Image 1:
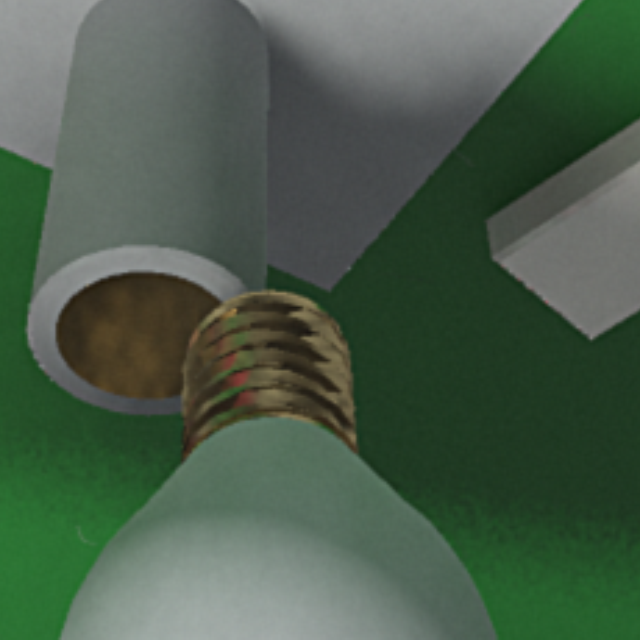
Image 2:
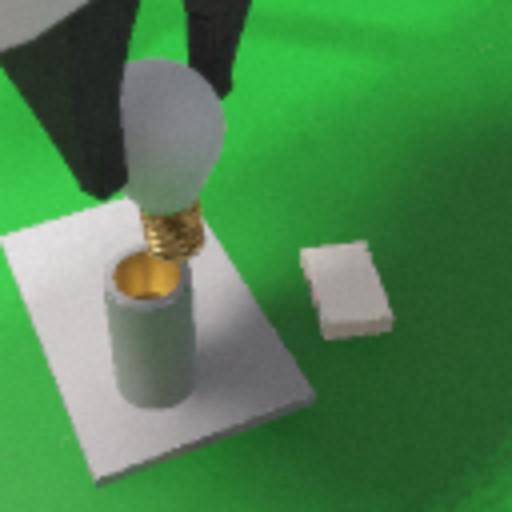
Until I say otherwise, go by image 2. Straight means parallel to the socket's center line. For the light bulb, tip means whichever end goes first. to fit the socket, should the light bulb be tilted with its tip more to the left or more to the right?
left

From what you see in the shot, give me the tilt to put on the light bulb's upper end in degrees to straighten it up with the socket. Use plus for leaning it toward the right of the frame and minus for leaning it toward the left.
5°

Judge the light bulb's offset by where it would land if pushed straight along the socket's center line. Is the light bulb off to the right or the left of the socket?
It's off to the right.

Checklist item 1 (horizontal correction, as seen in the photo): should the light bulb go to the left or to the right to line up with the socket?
Left

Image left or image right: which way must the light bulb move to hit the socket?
Image left

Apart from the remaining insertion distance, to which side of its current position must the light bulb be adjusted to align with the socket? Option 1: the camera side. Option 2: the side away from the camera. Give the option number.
1

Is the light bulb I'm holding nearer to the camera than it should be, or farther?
It's farther than it should be.

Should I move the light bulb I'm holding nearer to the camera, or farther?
I should move it nearer.

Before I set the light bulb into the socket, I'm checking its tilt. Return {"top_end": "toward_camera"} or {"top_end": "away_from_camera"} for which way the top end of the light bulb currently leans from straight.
{"top_end": "away_from_camera"}

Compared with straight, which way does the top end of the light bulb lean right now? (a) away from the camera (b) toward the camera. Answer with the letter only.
a

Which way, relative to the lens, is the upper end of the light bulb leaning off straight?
Away from the lens
